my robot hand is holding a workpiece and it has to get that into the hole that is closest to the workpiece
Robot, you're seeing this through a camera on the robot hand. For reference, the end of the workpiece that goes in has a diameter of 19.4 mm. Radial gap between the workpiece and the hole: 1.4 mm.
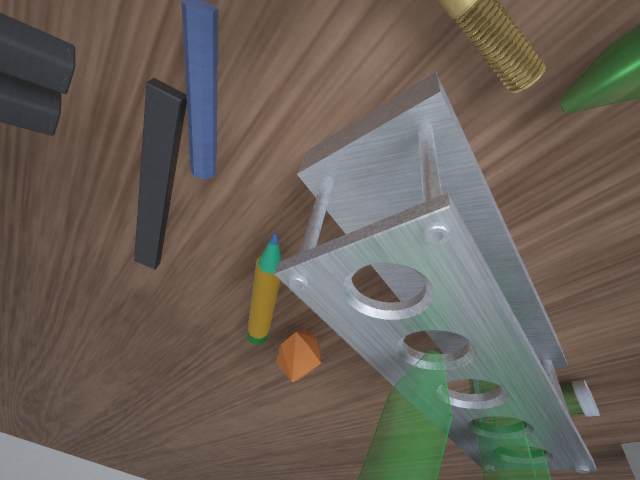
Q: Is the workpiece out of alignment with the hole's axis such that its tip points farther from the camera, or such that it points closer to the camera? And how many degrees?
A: 5° closer
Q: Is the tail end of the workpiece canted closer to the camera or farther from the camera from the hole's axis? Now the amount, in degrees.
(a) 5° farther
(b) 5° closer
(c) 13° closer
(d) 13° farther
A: a
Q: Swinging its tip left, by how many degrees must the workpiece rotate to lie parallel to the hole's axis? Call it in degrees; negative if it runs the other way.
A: 19
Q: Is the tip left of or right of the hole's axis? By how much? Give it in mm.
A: 0 mm
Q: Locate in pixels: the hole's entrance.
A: (435, 351)
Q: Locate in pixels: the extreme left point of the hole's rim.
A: (402, 350)
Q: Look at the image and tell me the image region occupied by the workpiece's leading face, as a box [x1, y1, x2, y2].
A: [428, 350, 442, 358]
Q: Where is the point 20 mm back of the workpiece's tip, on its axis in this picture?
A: (417, 411)
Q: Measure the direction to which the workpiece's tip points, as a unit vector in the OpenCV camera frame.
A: [0.46, -0.72, 0.52]
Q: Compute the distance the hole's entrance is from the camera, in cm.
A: 12.6 cm
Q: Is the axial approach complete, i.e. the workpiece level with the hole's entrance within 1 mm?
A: yes
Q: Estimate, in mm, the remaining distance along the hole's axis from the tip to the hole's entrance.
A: 1 mm
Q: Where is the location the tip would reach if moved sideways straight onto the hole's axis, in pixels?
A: (435, 354)
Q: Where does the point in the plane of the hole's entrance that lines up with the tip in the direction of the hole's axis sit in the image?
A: (435, 351)
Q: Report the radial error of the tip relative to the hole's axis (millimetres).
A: 0
